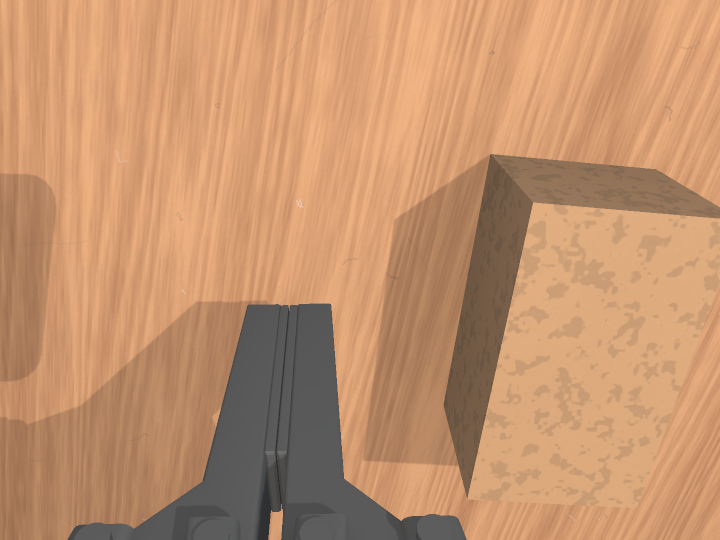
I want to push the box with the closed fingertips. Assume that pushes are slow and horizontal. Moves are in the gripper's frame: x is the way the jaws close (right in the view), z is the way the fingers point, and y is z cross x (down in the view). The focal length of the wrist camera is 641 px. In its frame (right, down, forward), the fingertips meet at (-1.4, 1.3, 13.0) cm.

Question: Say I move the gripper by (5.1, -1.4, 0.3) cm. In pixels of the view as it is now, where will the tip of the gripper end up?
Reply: (547, 265)

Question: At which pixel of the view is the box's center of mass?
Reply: (563, 330)

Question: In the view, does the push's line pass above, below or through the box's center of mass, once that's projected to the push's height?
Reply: Above it

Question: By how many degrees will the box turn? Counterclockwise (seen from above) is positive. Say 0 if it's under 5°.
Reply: -24
